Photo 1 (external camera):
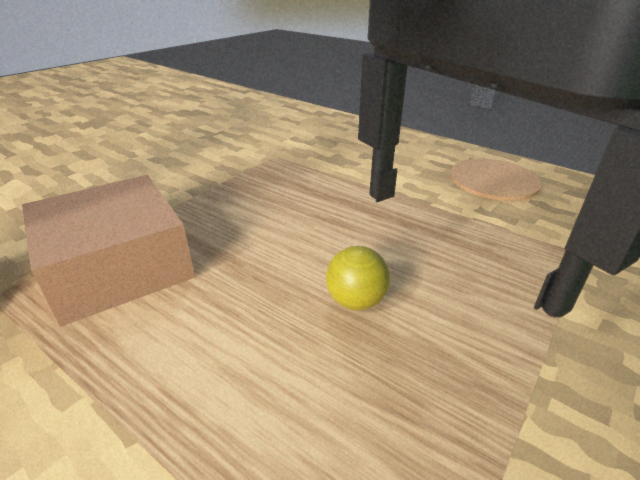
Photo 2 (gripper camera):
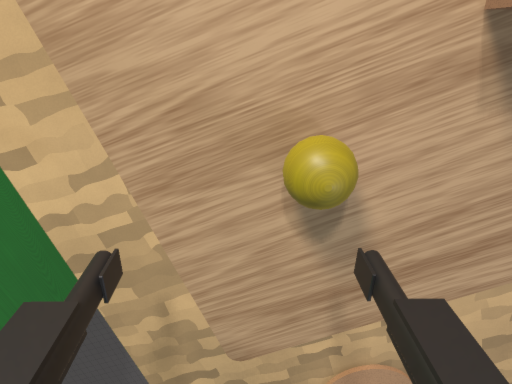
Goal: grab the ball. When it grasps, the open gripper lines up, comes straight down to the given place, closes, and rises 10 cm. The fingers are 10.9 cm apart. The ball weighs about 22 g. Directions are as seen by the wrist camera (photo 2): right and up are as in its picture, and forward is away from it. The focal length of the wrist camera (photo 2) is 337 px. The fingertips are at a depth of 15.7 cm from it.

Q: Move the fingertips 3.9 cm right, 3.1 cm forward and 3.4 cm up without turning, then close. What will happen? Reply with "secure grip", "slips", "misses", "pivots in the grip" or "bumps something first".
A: secure grip

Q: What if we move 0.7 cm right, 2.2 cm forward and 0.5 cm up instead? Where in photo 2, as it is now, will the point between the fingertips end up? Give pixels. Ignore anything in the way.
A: [254, 243]

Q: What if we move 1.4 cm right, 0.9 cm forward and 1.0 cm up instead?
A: [268, 237]

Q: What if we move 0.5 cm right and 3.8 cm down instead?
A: [251, 341]
